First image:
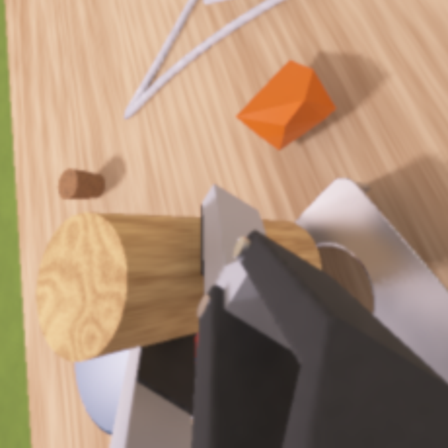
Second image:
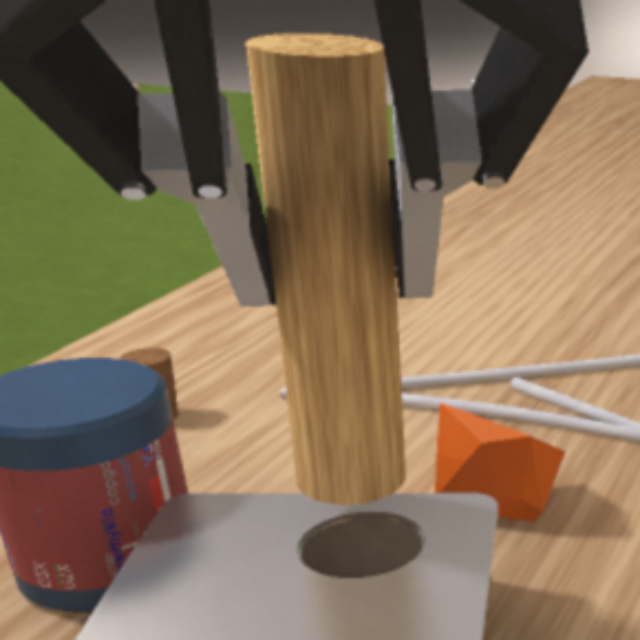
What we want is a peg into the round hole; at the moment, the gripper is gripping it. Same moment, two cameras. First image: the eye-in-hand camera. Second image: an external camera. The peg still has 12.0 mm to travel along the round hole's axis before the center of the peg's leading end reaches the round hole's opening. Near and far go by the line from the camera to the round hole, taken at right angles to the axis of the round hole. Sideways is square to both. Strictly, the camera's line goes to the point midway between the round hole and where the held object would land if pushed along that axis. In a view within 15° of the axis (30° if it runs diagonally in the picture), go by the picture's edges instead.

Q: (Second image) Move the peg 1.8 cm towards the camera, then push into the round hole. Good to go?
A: Yes. It's already straight, so go ahead.
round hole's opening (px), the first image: (332, 292)
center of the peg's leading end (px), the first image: (285, 262)
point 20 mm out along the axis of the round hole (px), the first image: (311, 297)
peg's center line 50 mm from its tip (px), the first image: (223, 268)
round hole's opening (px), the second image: (361, 543)
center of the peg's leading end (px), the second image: (351, 477)
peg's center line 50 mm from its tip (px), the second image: (338, 317)
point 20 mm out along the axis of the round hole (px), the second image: (354, 482)
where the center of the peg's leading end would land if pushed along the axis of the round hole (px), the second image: (355, 512)
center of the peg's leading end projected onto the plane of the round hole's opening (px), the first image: (298, 260)
